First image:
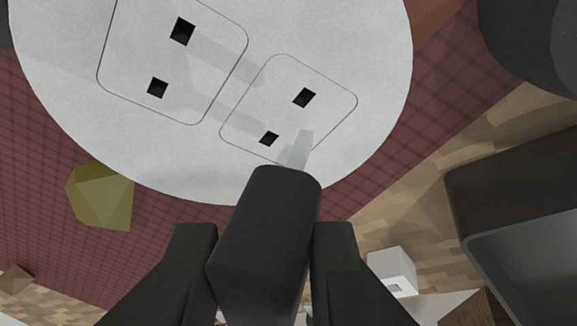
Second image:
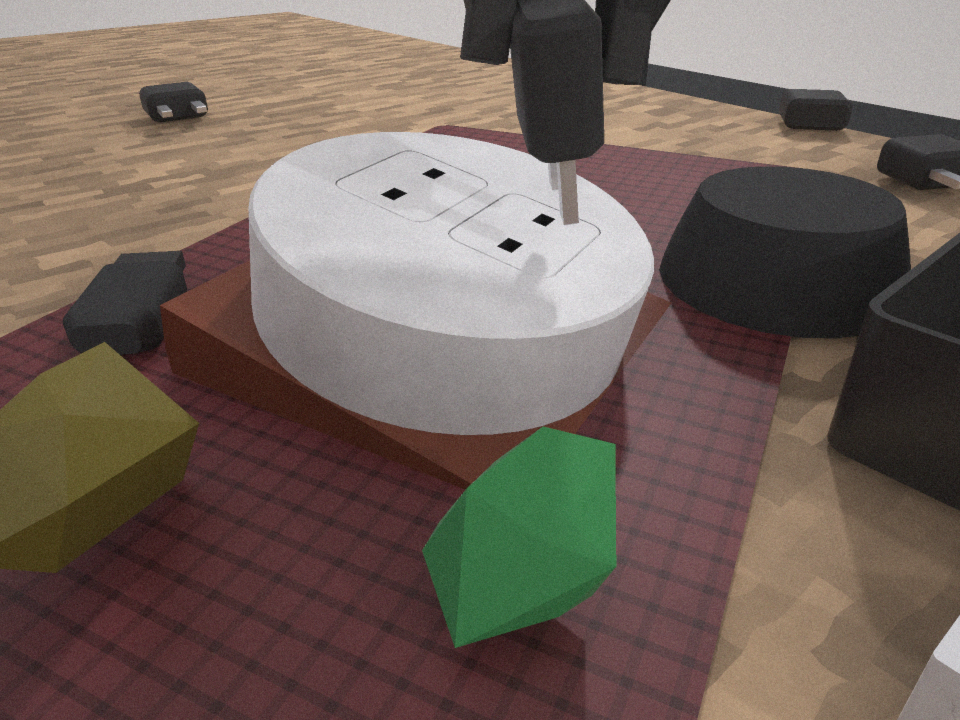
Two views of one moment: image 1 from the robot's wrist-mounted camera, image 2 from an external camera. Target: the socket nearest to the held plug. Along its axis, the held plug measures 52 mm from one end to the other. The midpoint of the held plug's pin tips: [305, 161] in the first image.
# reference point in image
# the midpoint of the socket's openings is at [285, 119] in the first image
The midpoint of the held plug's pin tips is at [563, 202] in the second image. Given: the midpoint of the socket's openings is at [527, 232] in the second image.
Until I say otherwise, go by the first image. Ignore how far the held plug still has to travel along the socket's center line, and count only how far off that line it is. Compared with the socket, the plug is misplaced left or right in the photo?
Right
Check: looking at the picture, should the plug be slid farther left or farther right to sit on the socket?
Farther left
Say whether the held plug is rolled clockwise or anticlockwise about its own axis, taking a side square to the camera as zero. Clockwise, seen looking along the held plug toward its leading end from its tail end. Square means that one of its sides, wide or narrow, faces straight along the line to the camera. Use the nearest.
anticlockwise
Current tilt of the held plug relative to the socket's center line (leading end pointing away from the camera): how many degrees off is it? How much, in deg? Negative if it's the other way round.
2.4
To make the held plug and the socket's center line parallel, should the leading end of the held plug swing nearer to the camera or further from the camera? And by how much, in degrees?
2.4° nearer
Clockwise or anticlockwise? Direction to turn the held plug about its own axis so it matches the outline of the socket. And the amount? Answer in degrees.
33.9° clockwise
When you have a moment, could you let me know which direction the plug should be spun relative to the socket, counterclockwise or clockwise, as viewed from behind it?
Clockwise
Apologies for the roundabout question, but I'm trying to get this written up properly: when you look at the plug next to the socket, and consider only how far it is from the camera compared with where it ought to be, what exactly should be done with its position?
Move it closer to the camera
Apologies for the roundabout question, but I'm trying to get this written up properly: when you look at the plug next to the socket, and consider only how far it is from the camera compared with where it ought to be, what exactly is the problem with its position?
It's too far from the camera
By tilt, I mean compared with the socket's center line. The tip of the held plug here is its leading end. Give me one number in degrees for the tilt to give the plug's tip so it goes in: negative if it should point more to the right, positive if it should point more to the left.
+17.2°
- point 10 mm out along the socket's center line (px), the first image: [285, 140]
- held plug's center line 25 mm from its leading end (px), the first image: [283, 223]
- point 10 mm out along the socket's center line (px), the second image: [534, 201]
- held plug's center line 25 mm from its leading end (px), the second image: [557, 113]
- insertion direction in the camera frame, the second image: [-0.17, 0.77, 0.61]
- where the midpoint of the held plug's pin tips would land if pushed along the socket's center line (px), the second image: [551, 245]
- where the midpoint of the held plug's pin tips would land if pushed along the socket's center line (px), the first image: [303, 132]
